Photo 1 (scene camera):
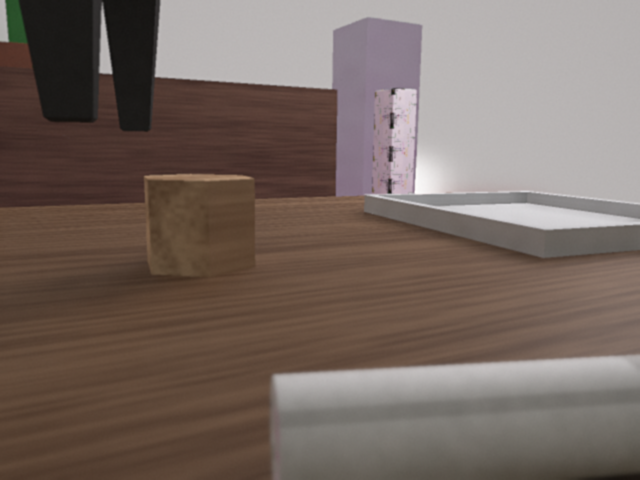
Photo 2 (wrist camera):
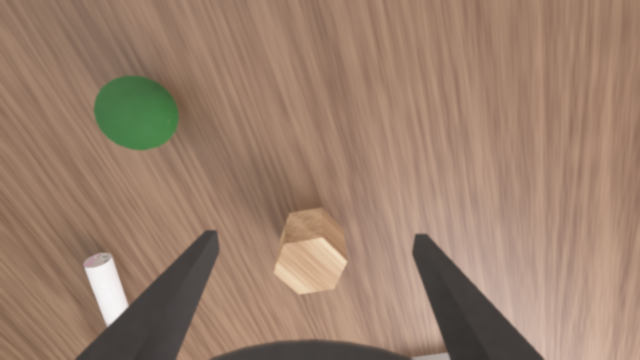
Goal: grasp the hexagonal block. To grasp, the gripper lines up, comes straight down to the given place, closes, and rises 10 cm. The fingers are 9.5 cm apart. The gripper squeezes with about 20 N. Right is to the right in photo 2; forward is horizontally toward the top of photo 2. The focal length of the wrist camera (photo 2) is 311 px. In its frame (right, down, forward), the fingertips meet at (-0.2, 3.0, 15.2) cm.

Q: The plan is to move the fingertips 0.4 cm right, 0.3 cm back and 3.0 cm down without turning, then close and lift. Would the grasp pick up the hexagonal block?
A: No
